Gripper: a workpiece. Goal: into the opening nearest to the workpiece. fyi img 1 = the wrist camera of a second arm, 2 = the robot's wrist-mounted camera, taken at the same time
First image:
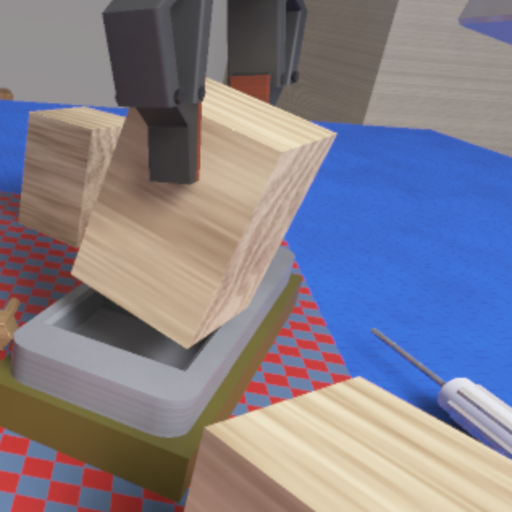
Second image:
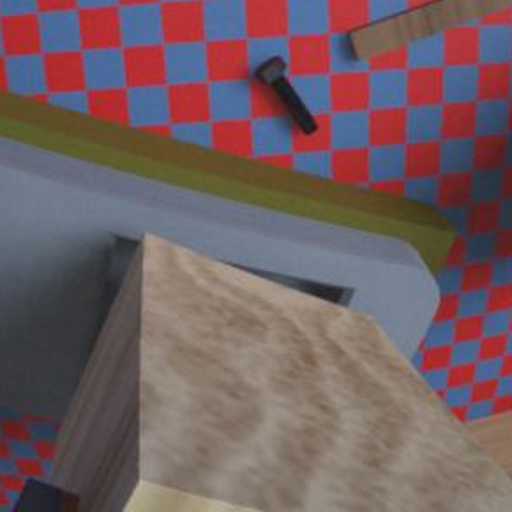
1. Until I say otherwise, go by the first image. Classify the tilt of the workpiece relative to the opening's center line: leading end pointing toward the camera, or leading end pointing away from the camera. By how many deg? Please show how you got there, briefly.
If it were straight, the workpiece would be seen about 67° from end-on
It's seen about 63° from end-on
Its tail end leans 67 - 63 = 4° toward the camera, so its leading end points away from the camera
=> away, 4 degrees

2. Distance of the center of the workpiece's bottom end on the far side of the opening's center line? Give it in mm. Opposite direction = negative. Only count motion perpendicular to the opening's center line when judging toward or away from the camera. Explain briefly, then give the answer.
The first image: leading end at (161, 291), opening at (139, 319)
The second image: leading end at (212, 381), opening at (202, 360)
Let g be the gap along the axis, d the offset away from the first image's camera, and s the offset to the right in the first image
s ≈ 6.9 mm
In the first image it looks 13.6 mm out along the axis: 0.9 g + 0.43 d = 13.6
In the second image it looks 2.2 mm across the axis (right is positive): -1.0 d - 0.02 s = 2.2
Solving: g = 16.2 mm, d = -2.3 mm
=> -2.3

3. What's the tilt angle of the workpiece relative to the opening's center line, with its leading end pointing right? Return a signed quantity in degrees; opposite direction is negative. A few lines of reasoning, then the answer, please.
Leading end at (161, 291)
50 mm back along its center line: (206, 187)
If it were straight, that would be at (182, 178)
The difference has a component of 24.3 px right
At about 2.57 px/mm, that's 24.3 / 2.57 = 9.5 mm
Its tail end leans asin(9.5 / 50) = 11° that way, so its leading end points left
=> -11

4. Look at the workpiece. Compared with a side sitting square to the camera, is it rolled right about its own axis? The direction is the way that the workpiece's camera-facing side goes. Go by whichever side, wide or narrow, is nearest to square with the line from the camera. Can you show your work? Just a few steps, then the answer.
Across its leading end, its midline runs from (107, 258) to (219, 326)
Square to the camera, that would run from (98, 265) to (225, 317)
So it's rolled about 20° left
=> no

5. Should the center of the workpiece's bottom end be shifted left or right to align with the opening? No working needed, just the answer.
left

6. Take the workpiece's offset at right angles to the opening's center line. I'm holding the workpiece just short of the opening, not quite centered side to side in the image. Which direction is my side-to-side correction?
Leftward.

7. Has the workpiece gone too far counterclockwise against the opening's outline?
No

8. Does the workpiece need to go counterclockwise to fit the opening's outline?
Yes
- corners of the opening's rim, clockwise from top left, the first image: (49, 322), (105, 280), (223, 316), (182, 367)
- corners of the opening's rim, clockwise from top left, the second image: (115, 241), (346, 293), (273, 447), (76, 410)
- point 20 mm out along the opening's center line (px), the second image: (203, 411)
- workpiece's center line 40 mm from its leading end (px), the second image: (234, 487)
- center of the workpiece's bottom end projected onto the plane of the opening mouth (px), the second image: (211, 340)
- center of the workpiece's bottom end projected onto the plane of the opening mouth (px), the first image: (154, 324)

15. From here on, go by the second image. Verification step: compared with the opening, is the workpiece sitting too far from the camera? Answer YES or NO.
NO

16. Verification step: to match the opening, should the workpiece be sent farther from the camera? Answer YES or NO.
YES
